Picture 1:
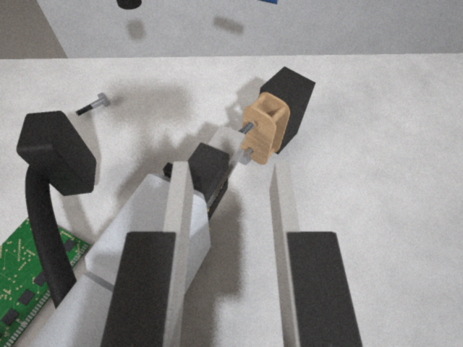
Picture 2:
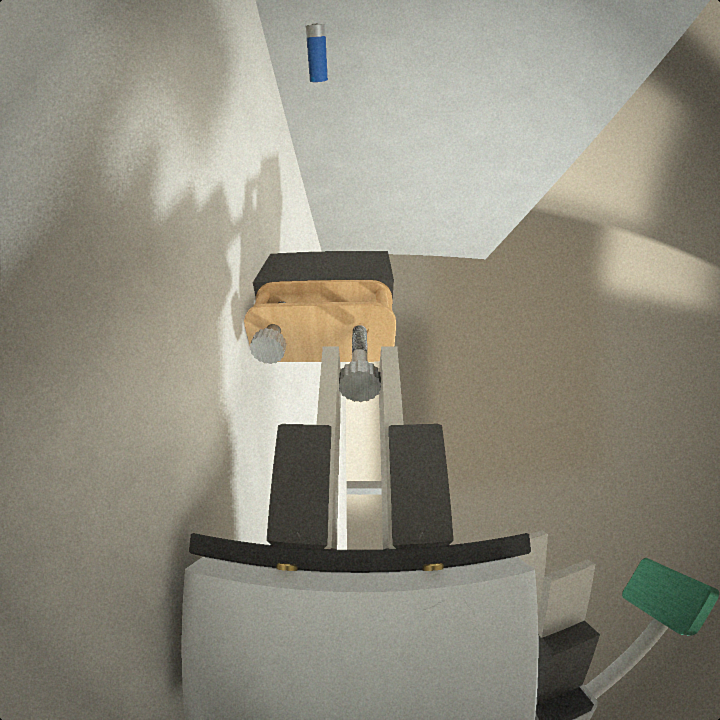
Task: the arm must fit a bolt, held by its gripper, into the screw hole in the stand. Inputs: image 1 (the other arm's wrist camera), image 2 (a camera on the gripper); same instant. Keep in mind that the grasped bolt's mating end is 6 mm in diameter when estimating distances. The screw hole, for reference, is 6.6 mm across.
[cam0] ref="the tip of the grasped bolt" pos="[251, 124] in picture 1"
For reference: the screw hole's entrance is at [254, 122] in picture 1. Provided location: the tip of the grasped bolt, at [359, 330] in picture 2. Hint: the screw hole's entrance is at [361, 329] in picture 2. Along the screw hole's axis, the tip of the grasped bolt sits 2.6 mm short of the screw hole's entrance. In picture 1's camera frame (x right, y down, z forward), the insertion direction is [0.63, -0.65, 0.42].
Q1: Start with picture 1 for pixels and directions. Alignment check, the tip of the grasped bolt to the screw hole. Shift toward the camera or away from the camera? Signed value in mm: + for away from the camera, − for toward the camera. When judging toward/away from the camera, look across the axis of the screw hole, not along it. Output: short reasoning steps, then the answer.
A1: Picture 1: tip at [251, 124], screw hole at [254, 122]
Picture 2: tip at [359, 330], screw hole at [361, 329]
Let g be the gap along the axis, d the offset away from picture 1's camera, and s the offset downward in picture 1
s ≈ -0.9 mm
In picture 1 it looks 2.8 mm out along the axis: 0.82 g + 0.58 d = 2.8
In picture 2 it looks -0.7 mm across the axis (right is positive): -0.91 d - 0.42 s = -0.7
Solving: g = 2.6 mm, d = 1.2 mm
Final answer: -1.2

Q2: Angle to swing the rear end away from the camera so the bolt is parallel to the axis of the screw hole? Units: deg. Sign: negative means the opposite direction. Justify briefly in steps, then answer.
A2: If it were straight, the bolt would be seen about 55° from end-on
It's seen about 56° from end-on
Its rear end leans 56 - 55 = 1° away from the camera, so its tip points toward the camera
Final answer: -1
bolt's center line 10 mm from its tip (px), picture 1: [243, 131]
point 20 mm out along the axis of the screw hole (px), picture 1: [239, 137]
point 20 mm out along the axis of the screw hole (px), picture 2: [361, 361]
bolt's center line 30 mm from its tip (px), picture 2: [359, 380]
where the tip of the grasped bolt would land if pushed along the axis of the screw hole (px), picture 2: [359, 327]
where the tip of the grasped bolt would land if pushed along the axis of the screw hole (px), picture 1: [253, 122]

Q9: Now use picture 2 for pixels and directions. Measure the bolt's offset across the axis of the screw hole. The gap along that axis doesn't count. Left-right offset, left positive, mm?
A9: 0.7 mm

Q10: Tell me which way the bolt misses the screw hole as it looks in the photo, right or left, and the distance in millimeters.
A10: Left, 0.7 millimeters
